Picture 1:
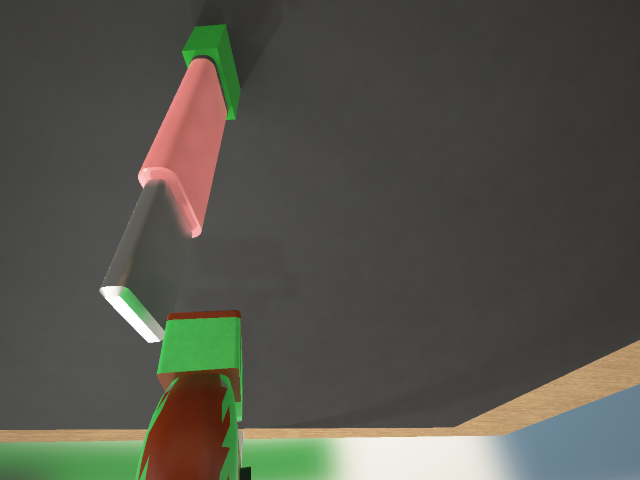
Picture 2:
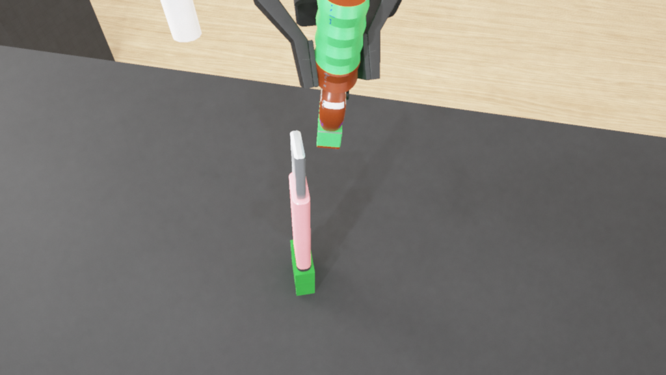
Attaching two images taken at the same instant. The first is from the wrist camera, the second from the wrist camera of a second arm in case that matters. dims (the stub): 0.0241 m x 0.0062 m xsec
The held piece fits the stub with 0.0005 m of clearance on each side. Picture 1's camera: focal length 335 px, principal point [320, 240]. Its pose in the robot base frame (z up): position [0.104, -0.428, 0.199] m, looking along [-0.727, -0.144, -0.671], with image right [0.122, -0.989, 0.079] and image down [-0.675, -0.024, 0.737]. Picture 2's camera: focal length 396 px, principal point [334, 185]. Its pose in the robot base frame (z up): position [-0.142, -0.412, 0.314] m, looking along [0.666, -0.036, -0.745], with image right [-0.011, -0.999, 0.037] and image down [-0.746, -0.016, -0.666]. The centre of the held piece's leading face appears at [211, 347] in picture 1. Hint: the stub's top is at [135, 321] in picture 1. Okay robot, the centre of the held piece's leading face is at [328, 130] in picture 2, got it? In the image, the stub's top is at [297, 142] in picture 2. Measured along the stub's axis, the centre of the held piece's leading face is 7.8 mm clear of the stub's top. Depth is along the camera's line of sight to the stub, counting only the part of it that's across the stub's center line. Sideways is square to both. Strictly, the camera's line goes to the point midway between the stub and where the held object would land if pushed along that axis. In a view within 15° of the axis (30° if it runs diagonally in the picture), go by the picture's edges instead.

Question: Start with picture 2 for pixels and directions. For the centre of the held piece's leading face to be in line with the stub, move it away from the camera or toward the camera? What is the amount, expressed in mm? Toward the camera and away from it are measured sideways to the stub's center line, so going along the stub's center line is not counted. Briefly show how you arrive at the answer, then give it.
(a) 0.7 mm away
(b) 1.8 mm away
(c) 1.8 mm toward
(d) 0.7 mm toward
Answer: Picture 2: leading end at [328, 130], stub at [297, 142]
Picture 1: leading end at [211, 347], stub at [135, 321]
Let g be the gap along the axis, d the offset away from picture 2's camera, and s the offset to the right in picture 2
s ≈ 18.2 mm
In picture 2 it looks 6.3 mm out along the axis: 0.74 g + 0.67 d - 0.04 s = 6.3
In picture 1 it looks 2.8 mm out along the axis: 0.89 g - 0.42 d - 0.19 s = 2.8
Solving: g = 7.9 mm, d = 1.8 mm
=> c

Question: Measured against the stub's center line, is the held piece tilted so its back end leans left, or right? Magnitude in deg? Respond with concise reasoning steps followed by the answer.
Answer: Leading end at [328, 130]
50 mm back along its center line: [337, 50]
If it were straight, that would be at [331, 49]
The difference has a component of 6.0 px right
At about 2.09 px/mm, that's 6.0 / 2.09 = 2.9 mm
Its back end leans asin(2.9 / 50) = 3° that way, so its leading end points left
=> 3° right

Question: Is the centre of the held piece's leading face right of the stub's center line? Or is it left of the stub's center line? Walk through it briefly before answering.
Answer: Leading end at [328, 130], stub at [297, 142]
Gap along the axis ≈ 7.8 mm
Pushed straight on, it lands at [328, 140]
Its miss has a component of 31.2 px right
Scale that way ≈ 1.71 px/mm
Offset = 31.2 / 1.71 = 18.2 mm
=> right

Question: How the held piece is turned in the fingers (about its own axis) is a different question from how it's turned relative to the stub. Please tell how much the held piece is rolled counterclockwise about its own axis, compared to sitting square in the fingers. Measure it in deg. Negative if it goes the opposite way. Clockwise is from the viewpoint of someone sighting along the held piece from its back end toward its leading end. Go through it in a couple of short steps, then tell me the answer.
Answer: Across its leading end, its midline runs from [317, 129] to [340, 131]
Square in the fingers, that would run from [317, 131] to [339, 129]
So it's rolled about 13° clockwise
=> -13

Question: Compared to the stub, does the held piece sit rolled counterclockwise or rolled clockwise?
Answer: clockwise

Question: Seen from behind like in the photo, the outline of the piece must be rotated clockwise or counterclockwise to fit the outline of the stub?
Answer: counterclockwise
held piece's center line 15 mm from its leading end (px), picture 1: [205, 424]
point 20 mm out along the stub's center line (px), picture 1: [104, 417]
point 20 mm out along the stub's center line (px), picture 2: [296, 115]
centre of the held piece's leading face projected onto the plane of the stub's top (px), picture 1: [216, 316]

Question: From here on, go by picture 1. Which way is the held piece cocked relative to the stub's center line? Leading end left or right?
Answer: left

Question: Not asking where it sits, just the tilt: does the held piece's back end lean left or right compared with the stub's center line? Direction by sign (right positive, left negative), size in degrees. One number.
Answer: +3
